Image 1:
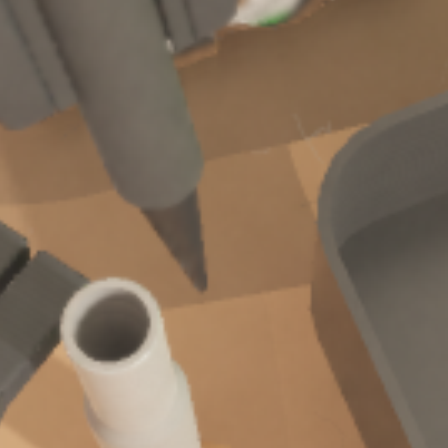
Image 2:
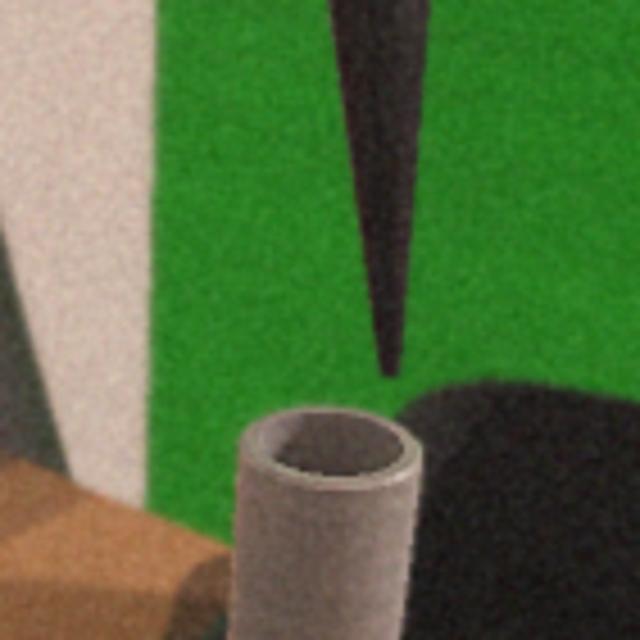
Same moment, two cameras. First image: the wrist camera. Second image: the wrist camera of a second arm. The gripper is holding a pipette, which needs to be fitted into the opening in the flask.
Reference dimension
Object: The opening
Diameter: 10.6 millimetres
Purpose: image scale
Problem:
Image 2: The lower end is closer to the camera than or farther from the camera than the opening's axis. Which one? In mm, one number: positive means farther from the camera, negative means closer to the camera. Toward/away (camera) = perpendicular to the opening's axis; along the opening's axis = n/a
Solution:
13
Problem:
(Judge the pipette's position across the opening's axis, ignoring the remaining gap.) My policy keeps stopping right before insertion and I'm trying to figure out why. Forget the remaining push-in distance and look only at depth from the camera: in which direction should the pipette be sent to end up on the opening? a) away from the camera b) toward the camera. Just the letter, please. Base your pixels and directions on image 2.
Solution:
b
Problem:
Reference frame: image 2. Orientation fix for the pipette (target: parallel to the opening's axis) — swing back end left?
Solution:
no
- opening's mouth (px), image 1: (110, 324)
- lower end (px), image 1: (201, 286)
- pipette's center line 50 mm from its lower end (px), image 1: (139, 119)
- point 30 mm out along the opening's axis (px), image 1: (87, 255)
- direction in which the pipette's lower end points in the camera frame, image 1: [0.01, 0.48, 0.88]
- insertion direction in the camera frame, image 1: [-0.09, 0.41, 0.91]
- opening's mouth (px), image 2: (330, 442)
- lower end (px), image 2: (390, 374)
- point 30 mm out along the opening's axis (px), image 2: (368, 27)
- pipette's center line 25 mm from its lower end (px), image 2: (381, 62)
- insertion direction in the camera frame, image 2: [0.02, 0.87, 0.50]
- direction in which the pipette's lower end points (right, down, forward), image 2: [0.15, 0.86, 0.49]
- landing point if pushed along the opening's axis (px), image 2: (389, 378)
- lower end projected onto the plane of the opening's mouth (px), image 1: (201, 287)
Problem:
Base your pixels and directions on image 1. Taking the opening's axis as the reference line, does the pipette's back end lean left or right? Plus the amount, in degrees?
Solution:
left, 4.3°
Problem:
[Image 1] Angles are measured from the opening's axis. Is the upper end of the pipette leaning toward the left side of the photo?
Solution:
Yes
